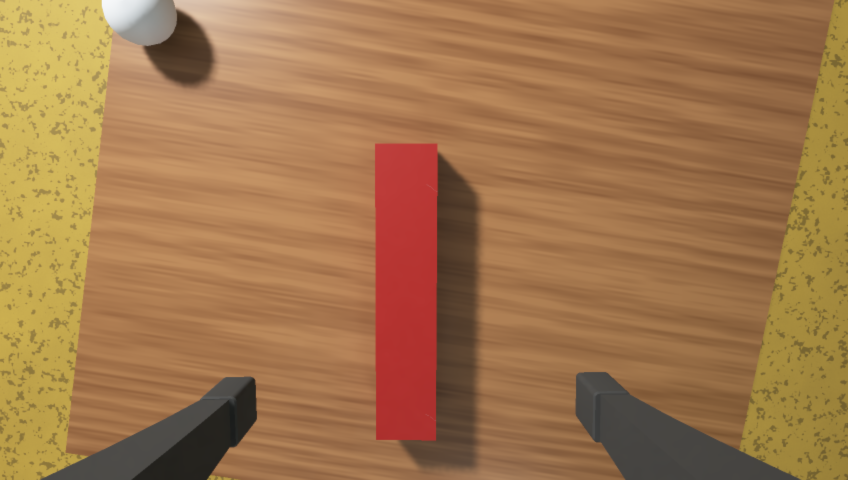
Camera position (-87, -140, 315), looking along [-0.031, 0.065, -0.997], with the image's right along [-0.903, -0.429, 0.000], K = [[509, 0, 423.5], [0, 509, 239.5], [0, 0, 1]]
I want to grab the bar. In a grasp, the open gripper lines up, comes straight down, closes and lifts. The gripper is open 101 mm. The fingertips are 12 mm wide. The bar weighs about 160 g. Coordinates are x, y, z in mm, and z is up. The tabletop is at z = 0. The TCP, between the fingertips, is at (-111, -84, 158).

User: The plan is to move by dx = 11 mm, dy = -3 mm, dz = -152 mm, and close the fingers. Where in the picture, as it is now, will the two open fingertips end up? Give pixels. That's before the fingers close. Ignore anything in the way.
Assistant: (324, 291) and (489, 289)

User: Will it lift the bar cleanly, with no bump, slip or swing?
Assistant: Yes.
